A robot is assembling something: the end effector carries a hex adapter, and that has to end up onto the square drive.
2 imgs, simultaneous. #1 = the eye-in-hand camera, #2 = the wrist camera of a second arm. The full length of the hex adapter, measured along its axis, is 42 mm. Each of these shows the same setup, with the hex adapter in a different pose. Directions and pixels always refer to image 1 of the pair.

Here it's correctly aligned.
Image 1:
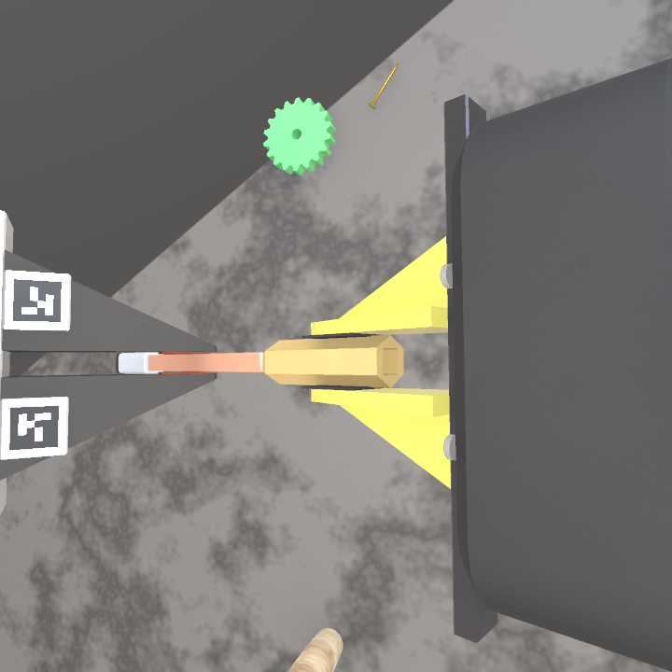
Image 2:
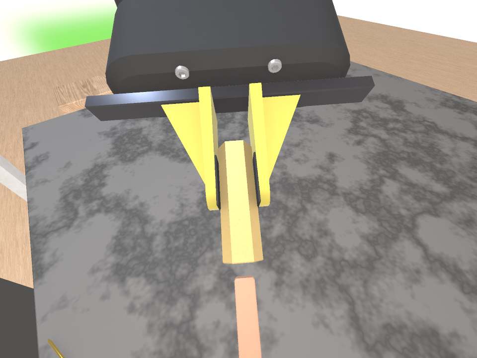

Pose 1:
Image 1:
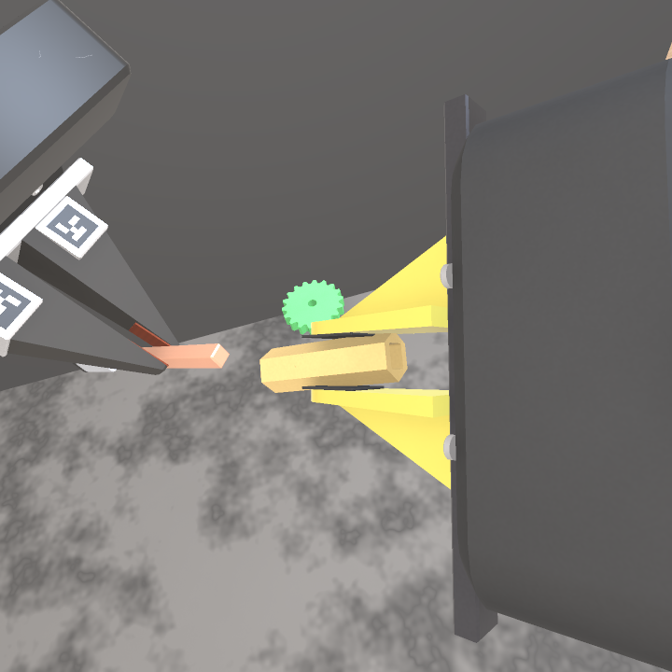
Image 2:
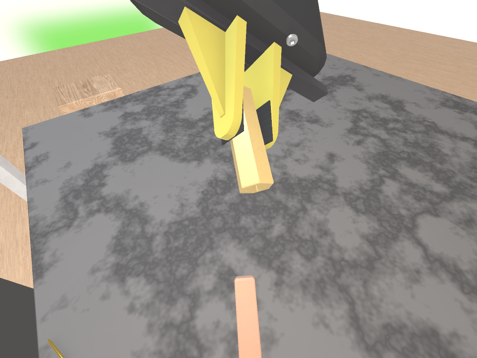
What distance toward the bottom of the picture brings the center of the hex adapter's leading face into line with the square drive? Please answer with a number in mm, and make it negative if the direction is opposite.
-5.1
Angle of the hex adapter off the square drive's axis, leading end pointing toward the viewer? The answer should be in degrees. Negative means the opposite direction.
+3
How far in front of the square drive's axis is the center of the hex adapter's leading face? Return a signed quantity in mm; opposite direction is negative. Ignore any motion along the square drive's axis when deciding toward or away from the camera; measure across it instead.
+4.6
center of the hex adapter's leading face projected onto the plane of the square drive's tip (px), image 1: (210, 370)
